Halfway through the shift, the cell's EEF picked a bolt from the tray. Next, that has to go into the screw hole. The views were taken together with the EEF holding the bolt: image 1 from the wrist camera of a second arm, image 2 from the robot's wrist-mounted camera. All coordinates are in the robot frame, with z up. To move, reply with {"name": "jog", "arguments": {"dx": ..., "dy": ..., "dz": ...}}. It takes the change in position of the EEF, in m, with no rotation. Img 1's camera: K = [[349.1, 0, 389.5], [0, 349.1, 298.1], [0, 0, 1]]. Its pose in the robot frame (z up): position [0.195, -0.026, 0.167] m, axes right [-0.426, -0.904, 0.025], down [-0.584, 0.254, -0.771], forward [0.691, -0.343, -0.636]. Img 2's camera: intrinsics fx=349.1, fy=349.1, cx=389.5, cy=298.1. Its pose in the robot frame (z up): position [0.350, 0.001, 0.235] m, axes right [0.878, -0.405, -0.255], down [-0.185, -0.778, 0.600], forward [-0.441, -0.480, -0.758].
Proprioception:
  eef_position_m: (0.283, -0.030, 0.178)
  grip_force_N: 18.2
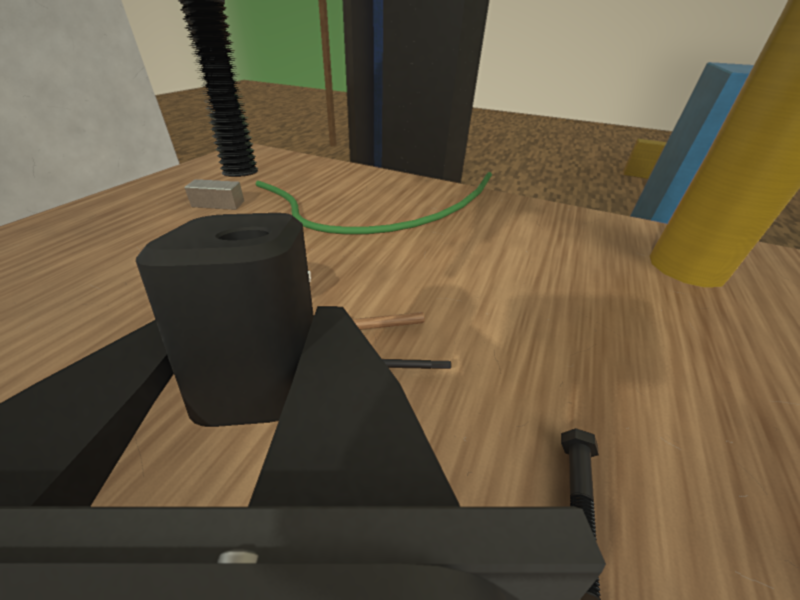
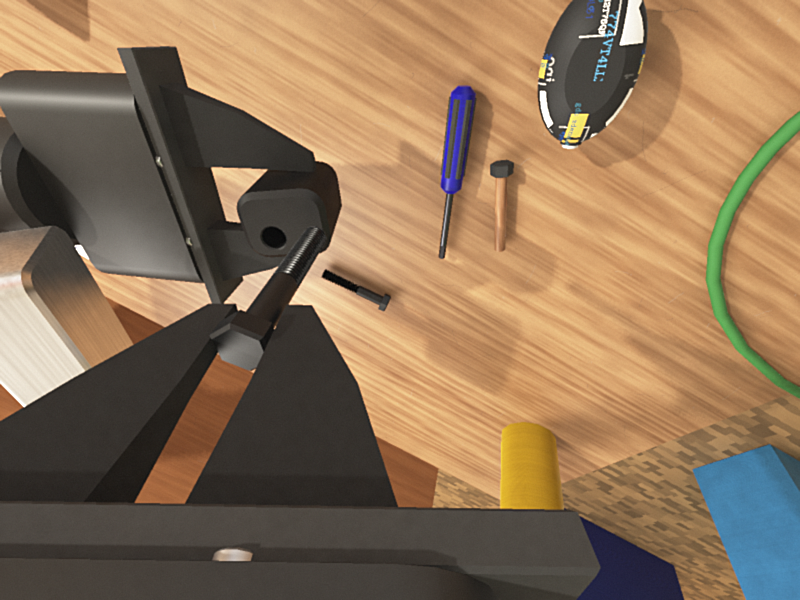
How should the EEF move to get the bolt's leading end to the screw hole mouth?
{"name": "jog", "arguments": {"dx": -0.020, "dy": 0.003, "dz": -0.004}}
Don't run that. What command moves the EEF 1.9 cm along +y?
{"name": "jog", "arguments": {"dx": 0.000, "dy": 0.019, "dz": 0.000}}
